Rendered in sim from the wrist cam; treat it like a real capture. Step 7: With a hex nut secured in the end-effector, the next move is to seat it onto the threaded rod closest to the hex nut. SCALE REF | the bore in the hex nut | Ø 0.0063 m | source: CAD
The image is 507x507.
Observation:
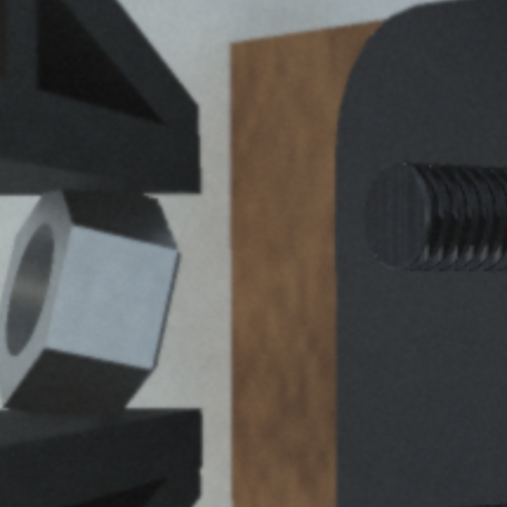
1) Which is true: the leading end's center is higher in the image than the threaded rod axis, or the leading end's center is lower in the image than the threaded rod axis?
Lower
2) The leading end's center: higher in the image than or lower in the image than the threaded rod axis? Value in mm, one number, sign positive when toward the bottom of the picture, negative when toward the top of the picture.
+5.0
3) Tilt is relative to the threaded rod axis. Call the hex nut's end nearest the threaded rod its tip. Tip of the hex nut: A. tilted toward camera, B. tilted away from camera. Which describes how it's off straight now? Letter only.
A
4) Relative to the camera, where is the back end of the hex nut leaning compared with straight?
Away from the camera
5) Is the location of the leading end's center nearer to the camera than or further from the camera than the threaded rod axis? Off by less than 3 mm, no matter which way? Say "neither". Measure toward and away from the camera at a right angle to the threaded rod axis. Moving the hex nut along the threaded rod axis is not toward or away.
neither
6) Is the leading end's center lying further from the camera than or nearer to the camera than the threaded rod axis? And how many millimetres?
Nearer, 2.0 mm
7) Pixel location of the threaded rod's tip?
[394, 216]
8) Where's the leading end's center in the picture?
[138, 313]
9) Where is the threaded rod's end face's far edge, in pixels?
[362, 216]
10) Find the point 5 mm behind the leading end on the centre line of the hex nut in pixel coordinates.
[31, 289]
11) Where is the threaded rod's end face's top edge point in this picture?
[394, 161]
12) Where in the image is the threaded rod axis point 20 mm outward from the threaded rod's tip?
[34, 205]
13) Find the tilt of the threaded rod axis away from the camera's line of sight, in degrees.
55 degrees
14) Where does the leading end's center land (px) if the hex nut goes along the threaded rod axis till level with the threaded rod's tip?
[415, 311]
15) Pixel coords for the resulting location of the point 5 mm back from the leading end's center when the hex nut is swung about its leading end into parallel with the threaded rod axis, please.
[37, 314]
